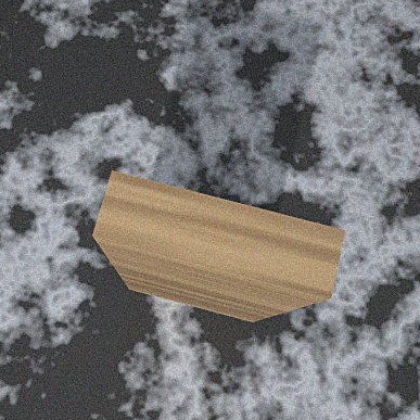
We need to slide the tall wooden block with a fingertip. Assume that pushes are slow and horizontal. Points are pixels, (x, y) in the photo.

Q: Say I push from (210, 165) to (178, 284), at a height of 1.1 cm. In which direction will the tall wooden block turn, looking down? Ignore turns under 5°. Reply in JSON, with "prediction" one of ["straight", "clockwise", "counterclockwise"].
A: {"prediction": "counterclockwise"}
